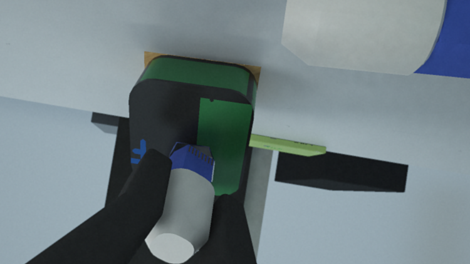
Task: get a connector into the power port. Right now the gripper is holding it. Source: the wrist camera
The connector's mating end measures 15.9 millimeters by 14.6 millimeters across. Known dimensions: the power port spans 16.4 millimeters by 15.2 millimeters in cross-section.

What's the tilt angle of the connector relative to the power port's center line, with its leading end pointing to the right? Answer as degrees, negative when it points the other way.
-2
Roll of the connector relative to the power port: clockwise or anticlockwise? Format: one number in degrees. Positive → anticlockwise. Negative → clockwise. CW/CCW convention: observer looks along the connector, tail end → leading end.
-29
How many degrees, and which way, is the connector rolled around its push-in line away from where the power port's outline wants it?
29° clockwise.
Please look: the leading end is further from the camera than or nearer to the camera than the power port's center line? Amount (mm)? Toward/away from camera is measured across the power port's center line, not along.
0 mm
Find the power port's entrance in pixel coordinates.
[191, 161]
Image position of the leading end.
[190, 164]
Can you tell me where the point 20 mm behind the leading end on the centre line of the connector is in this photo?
[182, 201]
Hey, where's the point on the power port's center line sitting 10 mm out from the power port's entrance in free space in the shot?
[186, 178]
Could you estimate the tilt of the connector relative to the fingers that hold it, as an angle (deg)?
13°
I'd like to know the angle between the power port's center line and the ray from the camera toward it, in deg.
38°
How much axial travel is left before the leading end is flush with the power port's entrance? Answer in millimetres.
2 mm
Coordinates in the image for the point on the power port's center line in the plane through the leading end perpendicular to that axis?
[190, 164]
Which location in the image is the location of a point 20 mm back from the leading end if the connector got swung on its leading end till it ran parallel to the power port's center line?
[180, 201]
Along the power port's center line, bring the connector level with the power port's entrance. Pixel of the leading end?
[191, 161]
